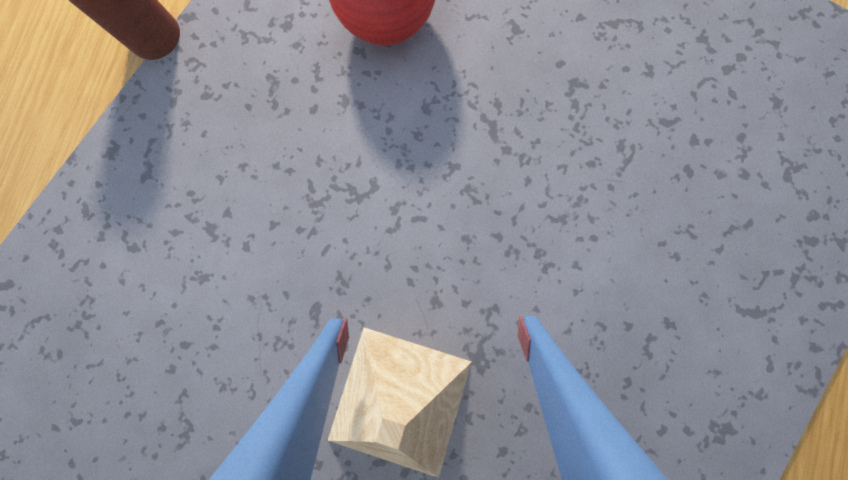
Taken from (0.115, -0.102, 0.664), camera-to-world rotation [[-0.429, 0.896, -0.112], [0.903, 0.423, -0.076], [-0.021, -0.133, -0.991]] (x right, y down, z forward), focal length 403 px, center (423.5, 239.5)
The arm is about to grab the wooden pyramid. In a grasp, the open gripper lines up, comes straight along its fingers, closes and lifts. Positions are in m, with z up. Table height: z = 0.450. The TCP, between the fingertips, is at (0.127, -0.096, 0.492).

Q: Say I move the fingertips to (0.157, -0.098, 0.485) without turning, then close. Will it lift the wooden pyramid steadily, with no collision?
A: No.
